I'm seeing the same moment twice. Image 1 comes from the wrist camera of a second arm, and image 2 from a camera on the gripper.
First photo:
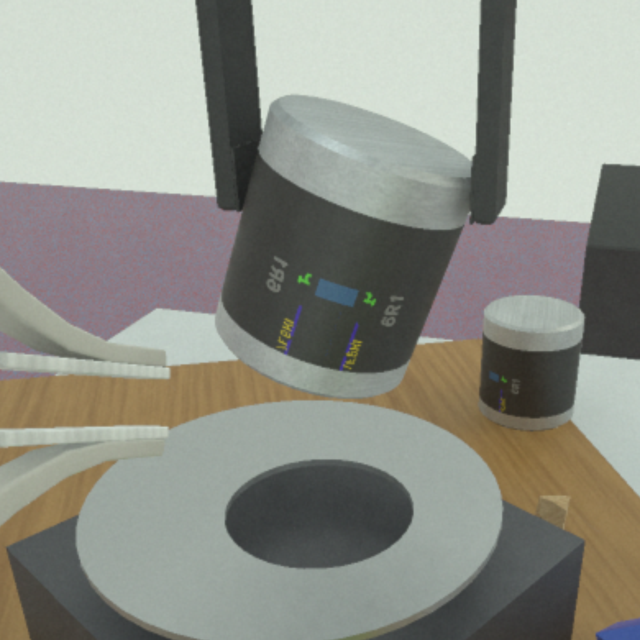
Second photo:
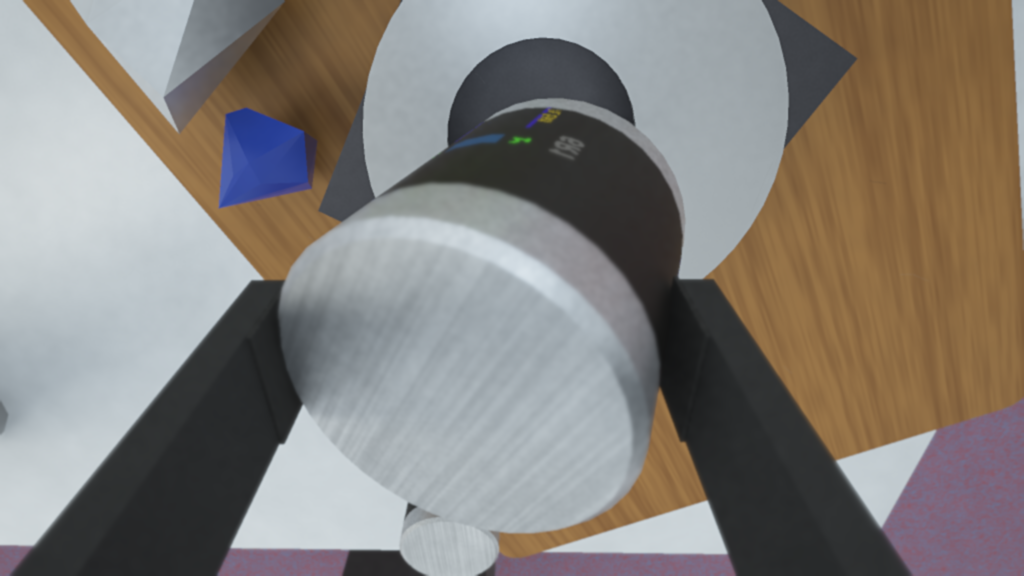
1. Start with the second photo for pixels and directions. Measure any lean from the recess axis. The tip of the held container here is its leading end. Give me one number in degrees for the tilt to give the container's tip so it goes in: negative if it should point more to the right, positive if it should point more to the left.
+19°
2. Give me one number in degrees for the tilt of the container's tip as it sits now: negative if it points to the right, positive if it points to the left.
-19°
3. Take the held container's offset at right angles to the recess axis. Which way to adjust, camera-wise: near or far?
Near.
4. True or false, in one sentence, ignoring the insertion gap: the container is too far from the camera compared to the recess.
True, it is too far from the camera.
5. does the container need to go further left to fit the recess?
yes
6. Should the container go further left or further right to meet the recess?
left
